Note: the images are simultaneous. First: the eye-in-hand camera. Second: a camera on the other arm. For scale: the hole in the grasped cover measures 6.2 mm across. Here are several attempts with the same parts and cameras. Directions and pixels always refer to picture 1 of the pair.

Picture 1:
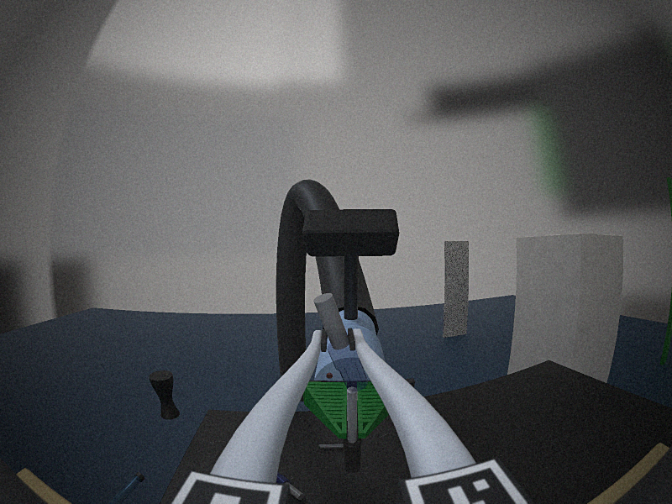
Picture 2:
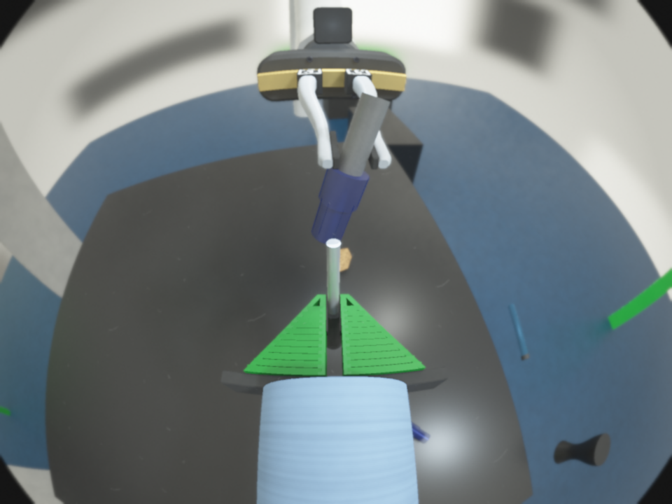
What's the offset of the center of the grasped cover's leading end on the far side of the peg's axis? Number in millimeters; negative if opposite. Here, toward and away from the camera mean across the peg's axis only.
0.3
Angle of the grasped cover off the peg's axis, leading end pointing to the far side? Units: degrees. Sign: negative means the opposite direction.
1
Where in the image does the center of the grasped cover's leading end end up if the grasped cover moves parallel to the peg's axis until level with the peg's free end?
[357, 389]

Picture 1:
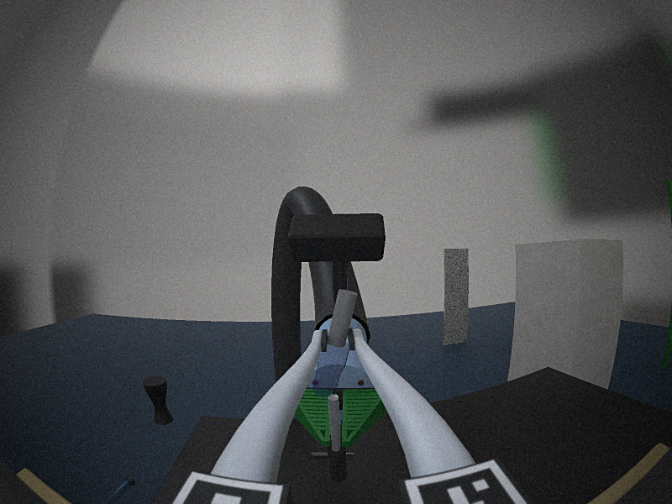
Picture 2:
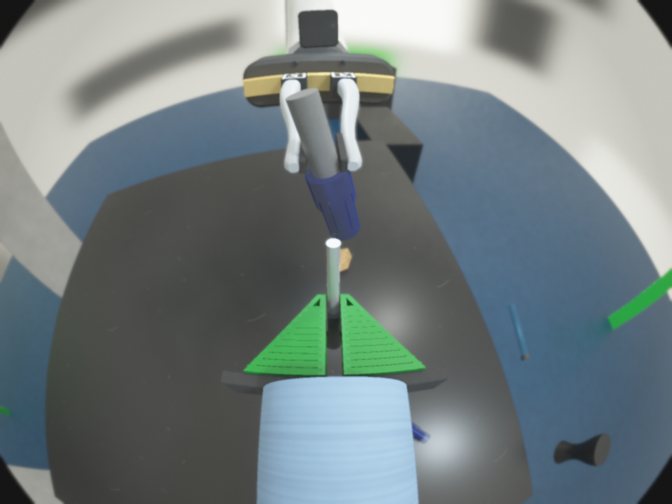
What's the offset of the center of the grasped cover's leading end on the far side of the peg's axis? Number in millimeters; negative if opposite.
-1.2
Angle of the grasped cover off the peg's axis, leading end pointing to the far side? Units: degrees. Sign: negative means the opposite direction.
-9
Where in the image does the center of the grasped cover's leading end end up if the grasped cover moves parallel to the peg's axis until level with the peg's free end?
[324, 399]
